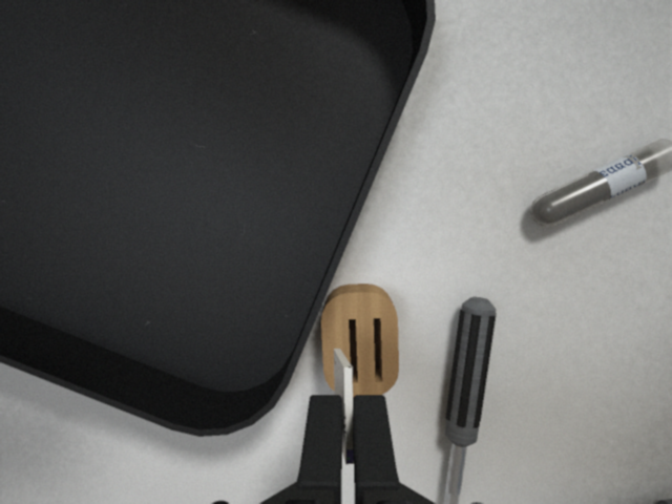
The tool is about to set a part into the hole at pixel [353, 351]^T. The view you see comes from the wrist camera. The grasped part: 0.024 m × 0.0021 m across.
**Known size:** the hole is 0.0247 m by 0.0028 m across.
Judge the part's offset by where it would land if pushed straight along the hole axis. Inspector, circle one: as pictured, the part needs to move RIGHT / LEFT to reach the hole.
Right
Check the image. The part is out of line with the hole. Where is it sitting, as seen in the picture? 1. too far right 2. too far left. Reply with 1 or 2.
2
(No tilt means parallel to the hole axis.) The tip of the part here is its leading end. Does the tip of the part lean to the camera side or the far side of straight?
It leans to the far side, by 11°.
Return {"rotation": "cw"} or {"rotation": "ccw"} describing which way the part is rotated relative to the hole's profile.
{"rotation": "cw"}
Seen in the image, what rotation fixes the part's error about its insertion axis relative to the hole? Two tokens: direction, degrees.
anticlockwise 2
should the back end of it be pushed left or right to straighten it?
left
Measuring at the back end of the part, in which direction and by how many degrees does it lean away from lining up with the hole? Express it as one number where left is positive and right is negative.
-6°
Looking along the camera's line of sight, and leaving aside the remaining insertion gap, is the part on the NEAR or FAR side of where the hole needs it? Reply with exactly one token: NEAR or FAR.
FAR
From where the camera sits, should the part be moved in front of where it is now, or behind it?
in front
